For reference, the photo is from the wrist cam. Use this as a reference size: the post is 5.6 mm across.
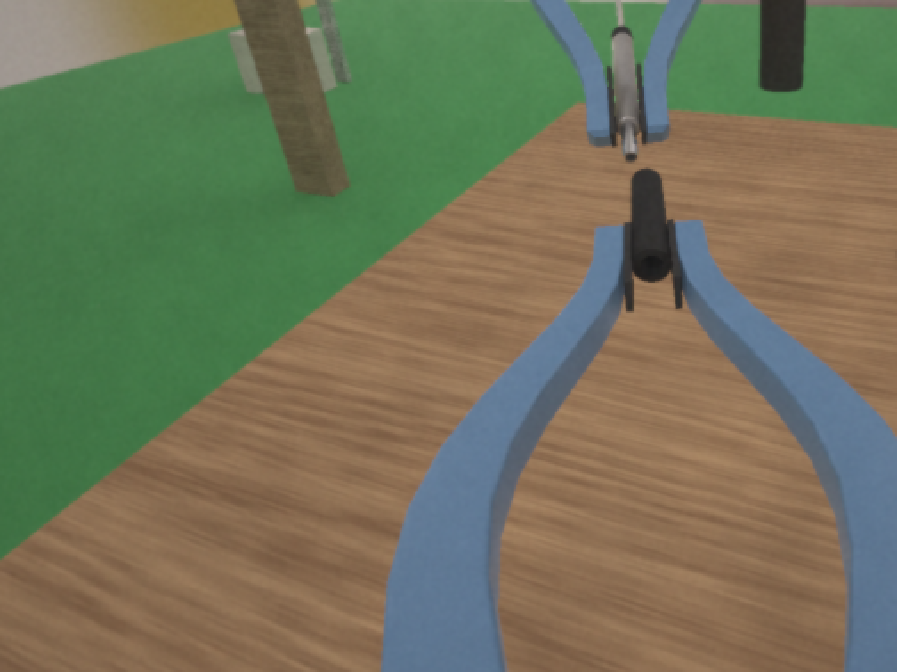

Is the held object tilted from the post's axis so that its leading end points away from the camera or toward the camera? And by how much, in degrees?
away, 11°
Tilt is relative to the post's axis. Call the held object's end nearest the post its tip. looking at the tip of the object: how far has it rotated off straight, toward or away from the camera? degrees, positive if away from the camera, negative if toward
+11°
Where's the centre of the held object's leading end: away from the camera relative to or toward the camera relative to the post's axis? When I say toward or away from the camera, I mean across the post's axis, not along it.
away
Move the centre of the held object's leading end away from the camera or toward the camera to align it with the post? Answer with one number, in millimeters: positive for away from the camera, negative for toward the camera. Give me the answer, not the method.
-6.6
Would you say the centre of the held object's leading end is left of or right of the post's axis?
right
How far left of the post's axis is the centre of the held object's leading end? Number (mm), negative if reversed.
-4.5
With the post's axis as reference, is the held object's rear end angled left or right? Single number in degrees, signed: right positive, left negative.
-1
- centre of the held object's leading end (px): x=646, y=182
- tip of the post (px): x=630, y=157
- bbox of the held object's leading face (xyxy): [630, 168, 661, 196]
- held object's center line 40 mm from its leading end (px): x=650, y=246
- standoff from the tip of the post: 5.6 mm
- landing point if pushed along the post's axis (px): x=645, y=172
